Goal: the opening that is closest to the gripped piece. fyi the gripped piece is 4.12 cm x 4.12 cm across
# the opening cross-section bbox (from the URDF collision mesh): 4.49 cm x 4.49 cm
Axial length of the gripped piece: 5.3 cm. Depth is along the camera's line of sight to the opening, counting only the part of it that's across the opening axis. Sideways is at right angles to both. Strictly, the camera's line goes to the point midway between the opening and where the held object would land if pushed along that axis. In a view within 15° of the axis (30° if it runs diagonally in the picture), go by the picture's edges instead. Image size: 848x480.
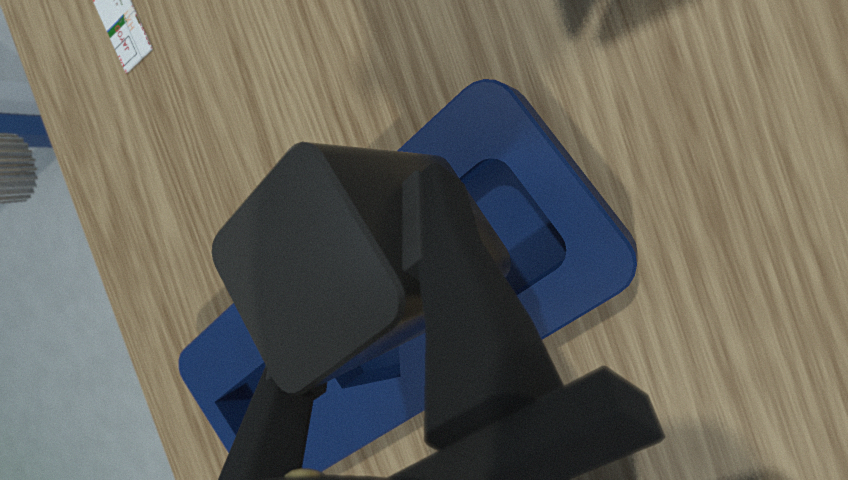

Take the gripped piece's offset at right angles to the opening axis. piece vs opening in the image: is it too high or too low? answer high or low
high
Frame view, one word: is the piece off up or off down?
up
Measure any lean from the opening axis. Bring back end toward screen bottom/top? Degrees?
Toward screen bottom, 6°
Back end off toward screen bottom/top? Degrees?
Toward screen top, 6°
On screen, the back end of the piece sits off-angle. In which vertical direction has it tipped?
Up
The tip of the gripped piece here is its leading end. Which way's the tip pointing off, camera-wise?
Toward the camera.
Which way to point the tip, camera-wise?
Away from the camera.
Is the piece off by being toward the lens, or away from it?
Away from the lens, 4.4 mm.
